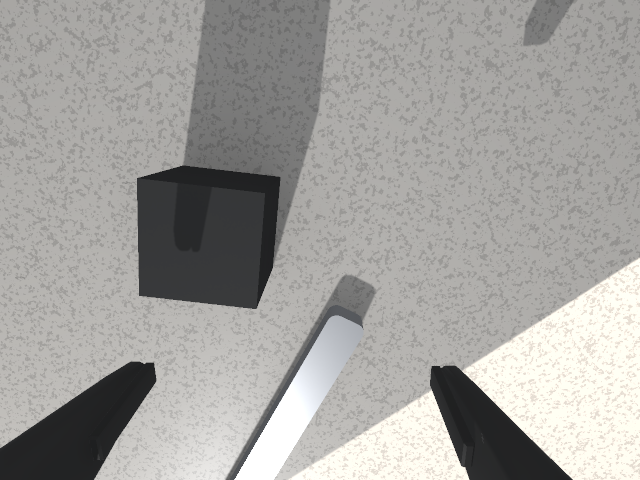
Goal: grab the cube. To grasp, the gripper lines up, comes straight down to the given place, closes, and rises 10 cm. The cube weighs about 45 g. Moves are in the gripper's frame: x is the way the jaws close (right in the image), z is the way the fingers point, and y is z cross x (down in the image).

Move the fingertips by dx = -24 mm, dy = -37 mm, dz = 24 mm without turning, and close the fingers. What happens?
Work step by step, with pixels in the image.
Open fingertips: (97, 219) and (340, 220)
Their height above the table: 31 mm
Way in: clear.
The fingers overlap it by 6 mm from their tips.
Width at the pads: 37 mm
Once gripped, the pads press on it about 5° from head-on.
Weight: about 45 g
Center of mass: (216, 230), 7 mm horizontally from the middle of where it's gripped
The pads can hold that.
Answer: It's held firmly, and lifts cleanly.

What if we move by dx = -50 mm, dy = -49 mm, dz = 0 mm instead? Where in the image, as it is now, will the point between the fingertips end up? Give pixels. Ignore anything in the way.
(81, 193)

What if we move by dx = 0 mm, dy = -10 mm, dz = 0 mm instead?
(291, 341)

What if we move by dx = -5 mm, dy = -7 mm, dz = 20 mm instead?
(282, 314)

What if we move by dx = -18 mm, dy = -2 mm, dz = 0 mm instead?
(226, 365)

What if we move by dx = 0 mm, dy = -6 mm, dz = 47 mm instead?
(303, 285)

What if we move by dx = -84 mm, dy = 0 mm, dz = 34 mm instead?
(67, 313)
